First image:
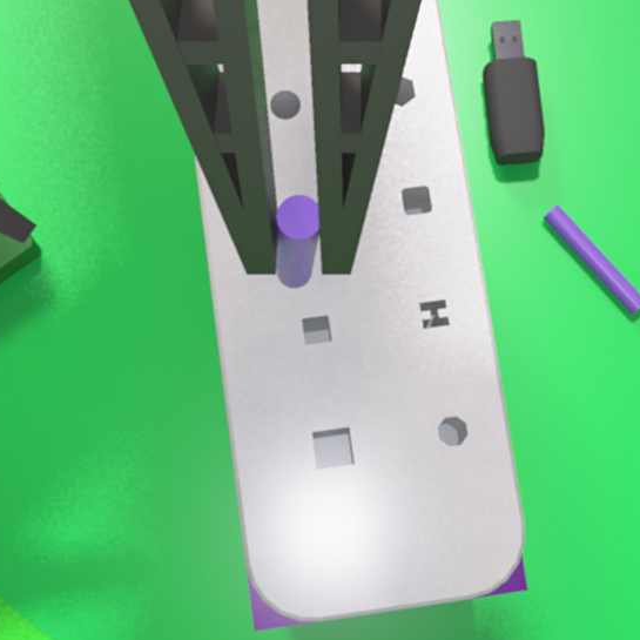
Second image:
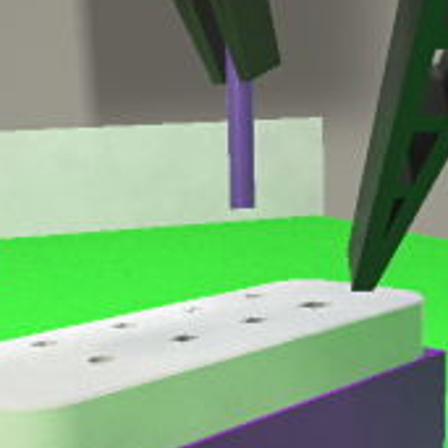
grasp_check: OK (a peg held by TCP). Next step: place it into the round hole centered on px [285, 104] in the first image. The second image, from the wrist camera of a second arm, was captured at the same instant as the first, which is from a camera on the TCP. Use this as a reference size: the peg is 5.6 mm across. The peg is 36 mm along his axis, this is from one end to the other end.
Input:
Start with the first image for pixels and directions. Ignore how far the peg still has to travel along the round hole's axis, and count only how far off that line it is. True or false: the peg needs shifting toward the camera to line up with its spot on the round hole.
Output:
False
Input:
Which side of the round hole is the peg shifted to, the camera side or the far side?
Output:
The camera side, 38 mm.
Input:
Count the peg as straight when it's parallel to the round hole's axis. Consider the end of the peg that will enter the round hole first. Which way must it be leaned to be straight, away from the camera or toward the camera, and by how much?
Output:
Toward the camera, 4°
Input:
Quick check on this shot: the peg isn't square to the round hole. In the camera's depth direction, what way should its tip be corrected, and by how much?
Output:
Toward the camera, 4°
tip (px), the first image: (294, 270)
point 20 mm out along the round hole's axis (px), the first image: (280, 57)
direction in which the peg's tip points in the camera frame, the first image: [-0.08, 0.09, 0.99]
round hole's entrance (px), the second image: (101, 359)
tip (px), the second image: (242, 208)
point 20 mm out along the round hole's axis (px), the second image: (92, 259)
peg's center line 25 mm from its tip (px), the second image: (239, 90)
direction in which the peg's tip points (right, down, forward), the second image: [0.03, 0.98, 0.19]
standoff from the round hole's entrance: 26 mm
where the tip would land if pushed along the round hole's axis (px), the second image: (247, 325)
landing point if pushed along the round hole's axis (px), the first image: (298, 305)
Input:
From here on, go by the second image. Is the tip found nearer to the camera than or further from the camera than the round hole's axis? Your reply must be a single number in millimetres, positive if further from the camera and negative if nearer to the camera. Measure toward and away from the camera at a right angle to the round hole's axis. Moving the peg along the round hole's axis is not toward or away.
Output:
22
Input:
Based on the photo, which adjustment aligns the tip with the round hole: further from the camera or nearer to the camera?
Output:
nearer
